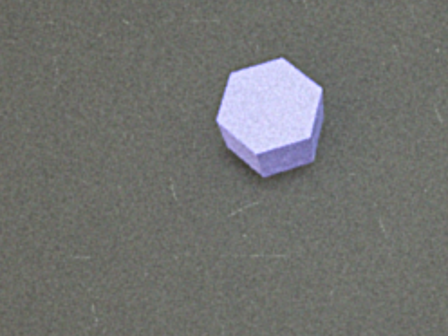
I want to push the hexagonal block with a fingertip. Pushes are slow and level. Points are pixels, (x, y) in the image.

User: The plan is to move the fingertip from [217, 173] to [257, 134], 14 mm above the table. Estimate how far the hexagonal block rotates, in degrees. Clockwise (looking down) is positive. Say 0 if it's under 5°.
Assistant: 0
